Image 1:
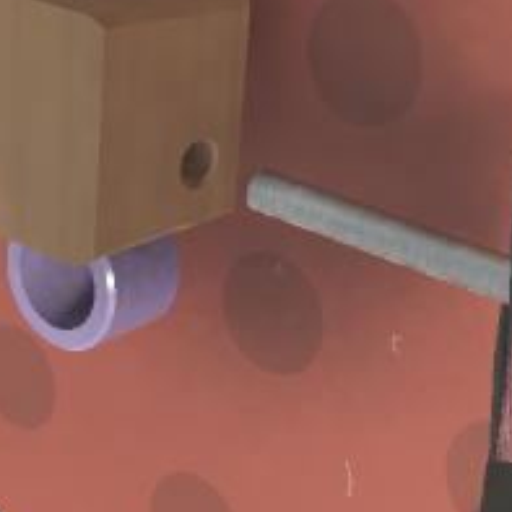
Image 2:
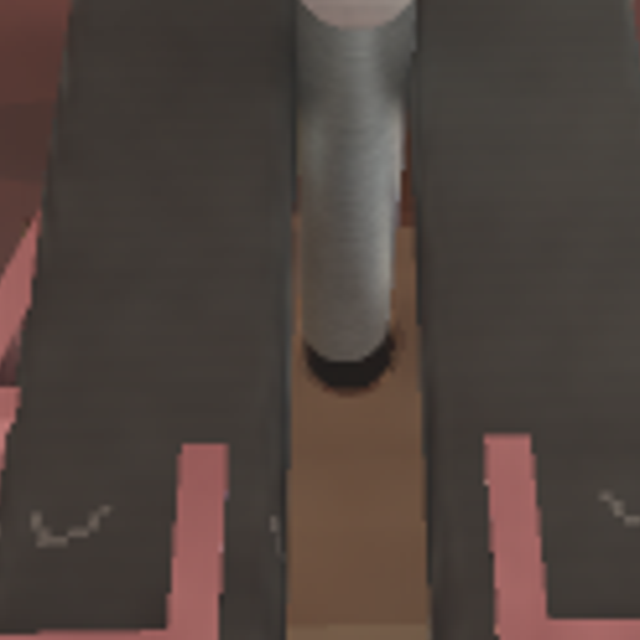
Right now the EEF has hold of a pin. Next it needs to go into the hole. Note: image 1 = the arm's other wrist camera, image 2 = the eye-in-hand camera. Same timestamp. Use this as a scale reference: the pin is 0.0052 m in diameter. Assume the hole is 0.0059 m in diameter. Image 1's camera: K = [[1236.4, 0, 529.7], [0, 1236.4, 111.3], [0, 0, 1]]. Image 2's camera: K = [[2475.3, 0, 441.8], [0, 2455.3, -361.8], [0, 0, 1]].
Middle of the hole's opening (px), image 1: x=199, y=163
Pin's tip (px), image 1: x=261, y=189
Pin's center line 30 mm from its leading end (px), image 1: x=464, y=263
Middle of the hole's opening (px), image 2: x=348, y=342
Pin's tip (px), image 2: x=345, y=318
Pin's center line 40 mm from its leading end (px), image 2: x=353, y=74
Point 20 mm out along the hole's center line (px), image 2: x=346, y=246
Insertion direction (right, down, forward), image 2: [-0.03, 0.52, 0.85]
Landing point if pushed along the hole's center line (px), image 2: x=346, y=370
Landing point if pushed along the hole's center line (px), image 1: x=189, y=165

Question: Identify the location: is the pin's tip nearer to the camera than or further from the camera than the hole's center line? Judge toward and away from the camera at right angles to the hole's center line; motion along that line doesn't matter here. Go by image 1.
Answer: Nearer

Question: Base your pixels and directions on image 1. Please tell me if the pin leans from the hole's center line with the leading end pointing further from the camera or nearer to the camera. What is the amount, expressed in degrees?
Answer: 0 deg

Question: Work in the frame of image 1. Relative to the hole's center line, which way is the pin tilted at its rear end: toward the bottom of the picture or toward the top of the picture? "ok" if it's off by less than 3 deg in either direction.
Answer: ok

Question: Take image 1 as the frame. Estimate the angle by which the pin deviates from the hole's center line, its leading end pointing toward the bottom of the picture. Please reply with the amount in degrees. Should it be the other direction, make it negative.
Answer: -1

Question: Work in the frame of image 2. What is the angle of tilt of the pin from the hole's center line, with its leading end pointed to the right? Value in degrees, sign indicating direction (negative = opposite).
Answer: -1
